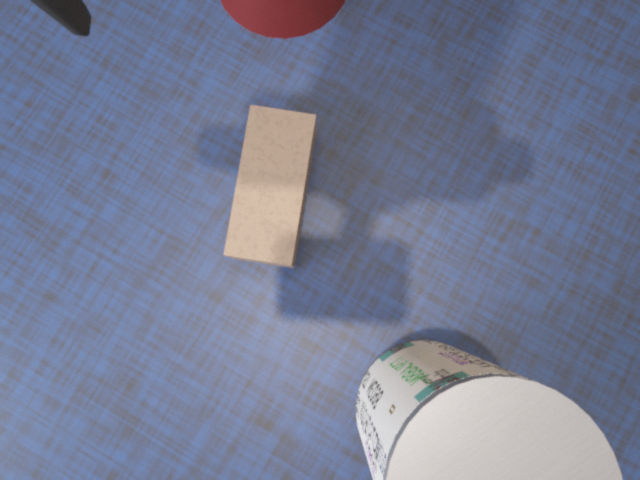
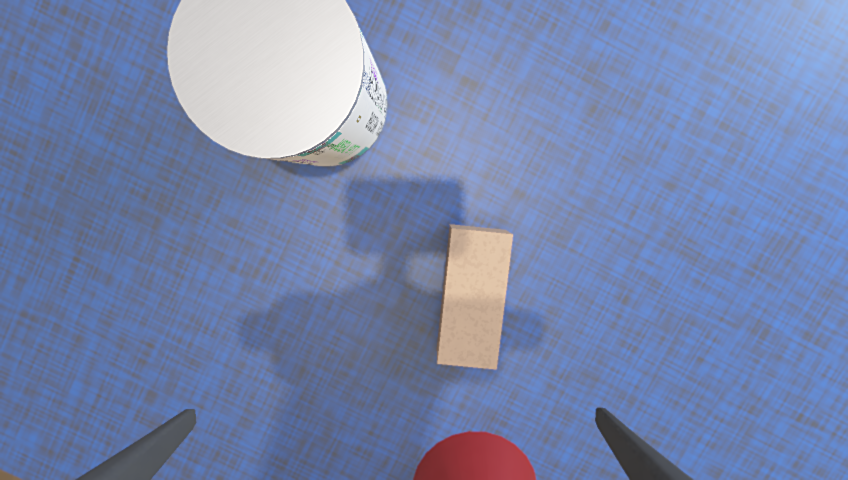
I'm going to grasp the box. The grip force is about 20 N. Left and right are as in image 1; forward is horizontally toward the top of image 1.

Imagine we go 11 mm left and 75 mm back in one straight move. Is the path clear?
Yes
